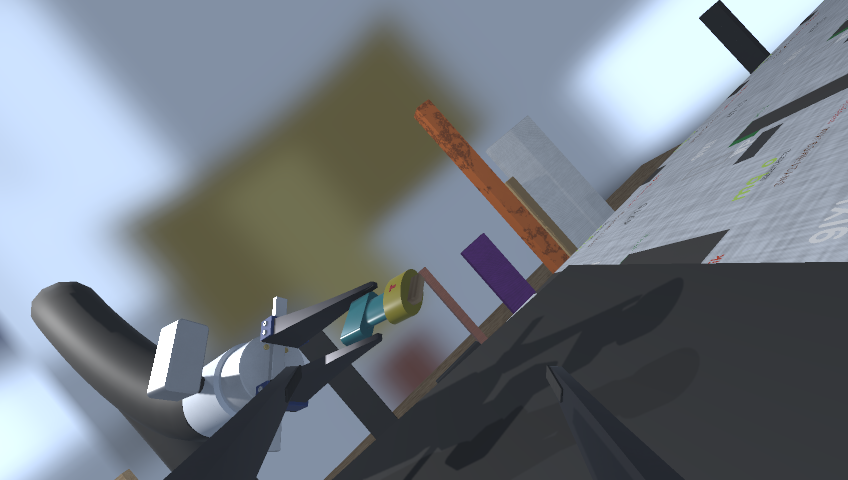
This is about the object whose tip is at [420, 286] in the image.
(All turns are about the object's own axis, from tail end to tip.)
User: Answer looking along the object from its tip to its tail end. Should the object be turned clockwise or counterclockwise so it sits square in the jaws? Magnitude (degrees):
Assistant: 20.5° counterclockwise

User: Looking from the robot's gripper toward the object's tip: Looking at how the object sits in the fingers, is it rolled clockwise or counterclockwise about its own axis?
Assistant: counterclockwise

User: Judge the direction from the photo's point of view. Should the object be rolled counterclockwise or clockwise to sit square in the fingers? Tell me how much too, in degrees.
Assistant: 20.5° counterclockwise

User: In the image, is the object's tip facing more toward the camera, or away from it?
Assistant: toward
